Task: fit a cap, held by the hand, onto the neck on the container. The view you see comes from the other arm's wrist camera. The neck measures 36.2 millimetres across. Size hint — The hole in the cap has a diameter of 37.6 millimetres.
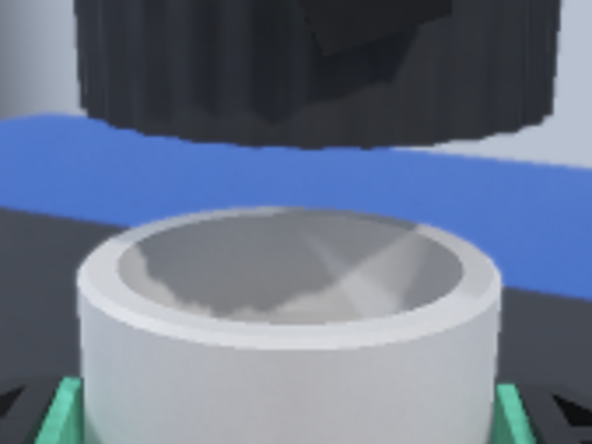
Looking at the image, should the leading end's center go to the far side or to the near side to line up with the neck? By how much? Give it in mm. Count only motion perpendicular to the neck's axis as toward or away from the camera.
near side, 11.8 mm
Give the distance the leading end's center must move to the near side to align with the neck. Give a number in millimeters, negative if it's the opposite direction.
11.8
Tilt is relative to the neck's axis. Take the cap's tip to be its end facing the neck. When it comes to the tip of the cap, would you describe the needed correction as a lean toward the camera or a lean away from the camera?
Away
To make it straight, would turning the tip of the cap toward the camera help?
No
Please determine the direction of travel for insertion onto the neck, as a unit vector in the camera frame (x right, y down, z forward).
[-0.02, 0.91, 0.40]
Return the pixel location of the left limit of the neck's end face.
[88, 259]
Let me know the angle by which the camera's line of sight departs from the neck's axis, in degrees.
71.6 deg
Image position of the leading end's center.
[316, 102]
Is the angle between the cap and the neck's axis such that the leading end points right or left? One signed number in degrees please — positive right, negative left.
0.4
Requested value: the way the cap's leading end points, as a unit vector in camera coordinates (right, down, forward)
[-0.01, 0.93, 0.37]
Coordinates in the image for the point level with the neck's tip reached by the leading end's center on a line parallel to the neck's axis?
[313, 223]
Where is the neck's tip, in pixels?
[290, 262]
